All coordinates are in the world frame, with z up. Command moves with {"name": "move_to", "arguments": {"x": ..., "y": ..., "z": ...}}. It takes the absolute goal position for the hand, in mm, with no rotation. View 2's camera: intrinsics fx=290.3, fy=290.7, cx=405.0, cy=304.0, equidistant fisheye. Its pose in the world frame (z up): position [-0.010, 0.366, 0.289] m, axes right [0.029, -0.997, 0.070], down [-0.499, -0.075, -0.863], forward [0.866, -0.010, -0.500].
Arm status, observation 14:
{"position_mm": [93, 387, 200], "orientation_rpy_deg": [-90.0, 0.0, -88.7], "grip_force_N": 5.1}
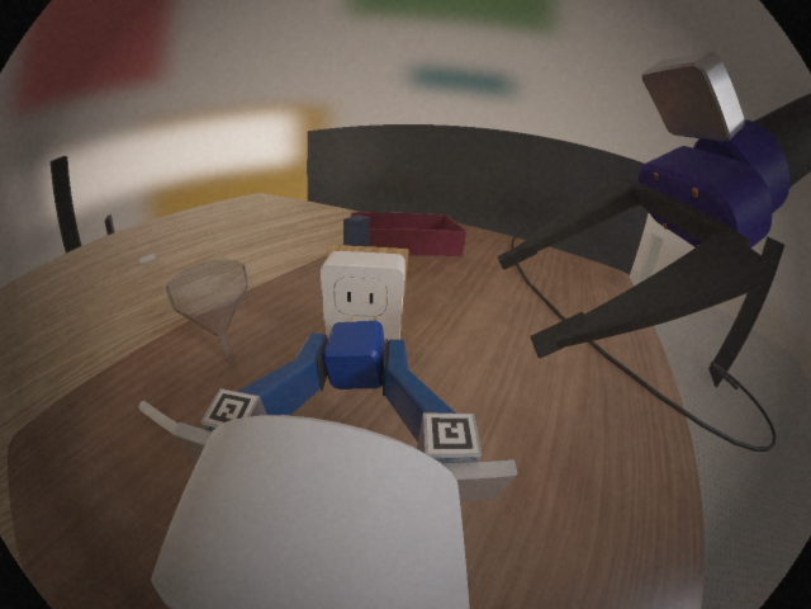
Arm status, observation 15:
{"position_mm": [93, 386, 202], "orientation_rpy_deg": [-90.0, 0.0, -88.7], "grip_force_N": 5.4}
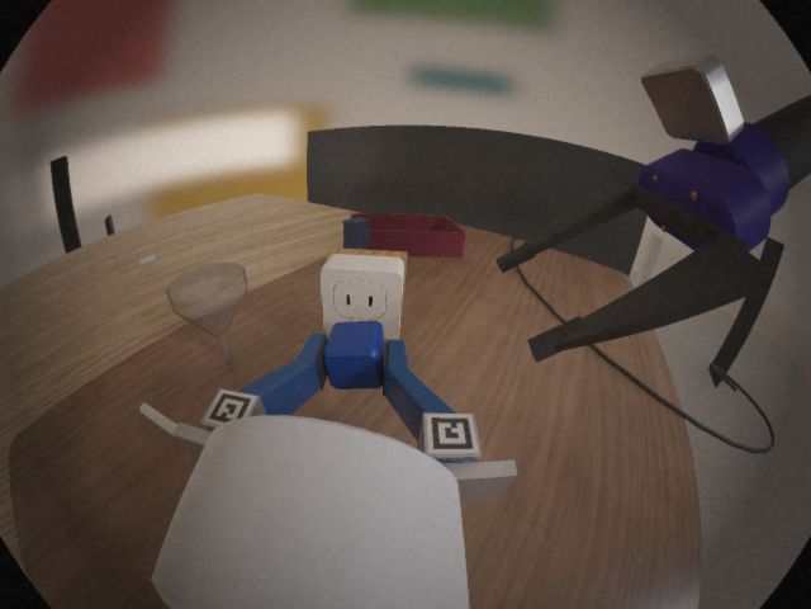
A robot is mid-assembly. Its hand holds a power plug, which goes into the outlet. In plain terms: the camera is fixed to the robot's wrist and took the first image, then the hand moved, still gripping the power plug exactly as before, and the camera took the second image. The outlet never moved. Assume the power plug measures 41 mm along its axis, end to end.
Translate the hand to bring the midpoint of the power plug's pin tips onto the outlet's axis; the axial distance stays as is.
{"name": "move_to", "arguments": {"x": 93, "y": 390, "z": 209}}

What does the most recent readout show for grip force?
5.4 N

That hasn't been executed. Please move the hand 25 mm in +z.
{"name": "move_to", "arguments": {"x": 93, "y": 386, "z": 227}}
